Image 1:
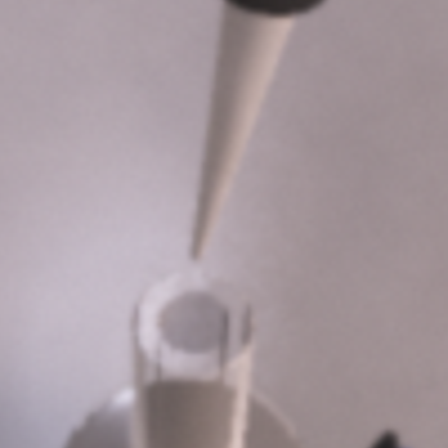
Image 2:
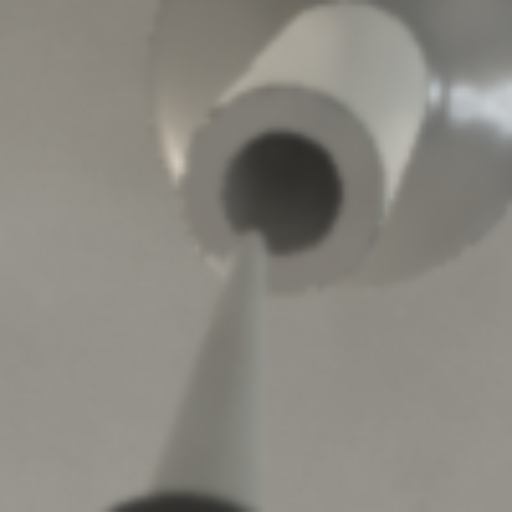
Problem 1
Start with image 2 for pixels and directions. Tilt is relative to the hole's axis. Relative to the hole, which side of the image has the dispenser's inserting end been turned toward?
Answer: Left
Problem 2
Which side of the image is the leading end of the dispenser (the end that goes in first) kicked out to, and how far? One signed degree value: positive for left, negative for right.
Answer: 3°
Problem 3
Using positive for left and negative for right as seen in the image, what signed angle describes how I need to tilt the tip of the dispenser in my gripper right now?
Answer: -3°
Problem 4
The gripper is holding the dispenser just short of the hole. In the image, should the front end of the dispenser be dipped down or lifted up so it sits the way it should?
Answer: down
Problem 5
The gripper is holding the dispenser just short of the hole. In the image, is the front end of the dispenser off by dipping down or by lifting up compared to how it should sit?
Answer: up
